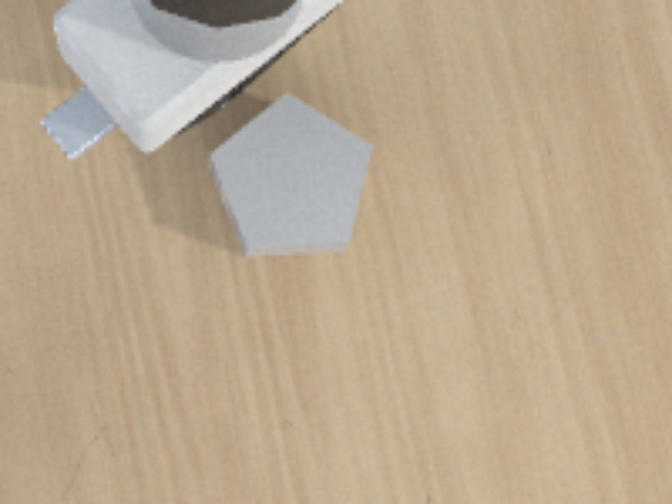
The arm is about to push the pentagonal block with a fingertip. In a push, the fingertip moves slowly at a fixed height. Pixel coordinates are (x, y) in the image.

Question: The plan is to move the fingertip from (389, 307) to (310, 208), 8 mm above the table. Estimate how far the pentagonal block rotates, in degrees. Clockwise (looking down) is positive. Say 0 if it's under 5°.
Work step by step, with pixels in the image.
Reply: In the image, it goes mostly up.
The center of mass is at (291, 181).
The push's line passes through the center of mass.
Pushing up, through the center of mass, slides it with almost no turn.
Answer: 0
